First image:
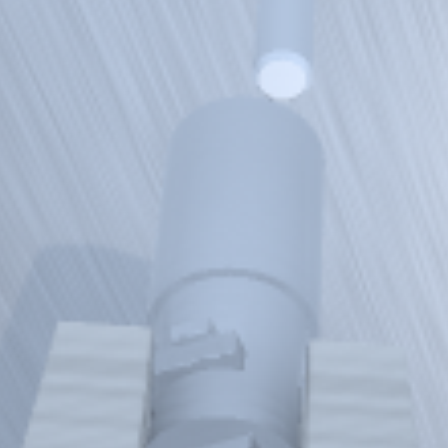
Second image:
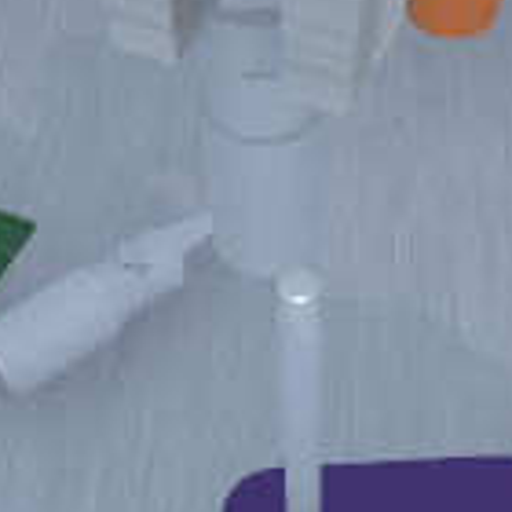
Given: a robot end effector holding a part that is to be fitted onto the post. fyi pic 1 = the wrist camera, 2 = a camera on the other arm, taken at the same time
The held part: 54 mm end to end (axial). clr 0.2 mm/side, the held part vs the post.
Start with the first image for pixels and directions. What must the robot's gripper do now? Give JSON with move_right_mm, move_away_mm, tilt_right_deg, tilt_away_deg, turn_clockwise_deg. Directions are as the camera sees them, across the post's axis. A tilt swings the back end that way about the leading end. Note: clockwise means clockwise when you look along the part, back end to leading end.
{"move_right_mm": 2.8, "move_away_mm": -1.6, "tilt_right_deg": 0, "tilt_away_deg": 0, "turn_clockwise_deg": 0}
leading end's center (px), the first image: (245, 160)
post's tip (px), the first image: (282, 79)
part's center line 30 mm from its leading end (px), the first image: (227, 390)
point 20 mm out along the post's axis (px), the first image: (274, 213)
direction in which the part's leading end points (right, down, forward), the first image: [0.05, -0.70, 0.71]
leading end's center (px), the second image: (270, 233)
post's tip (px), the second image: (298, 282)
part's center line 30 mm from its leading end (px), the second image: (261, 54)
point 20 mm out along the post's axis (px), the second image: (295, 179)
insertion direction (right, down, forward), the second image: [-0.04, 0.61, 0.79]
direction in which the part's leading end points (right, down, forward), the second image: [-0.03, 0.61, 0.79]
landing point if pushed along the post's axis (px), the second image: (273, 285)
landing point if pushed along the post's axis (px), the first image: (250, 92)
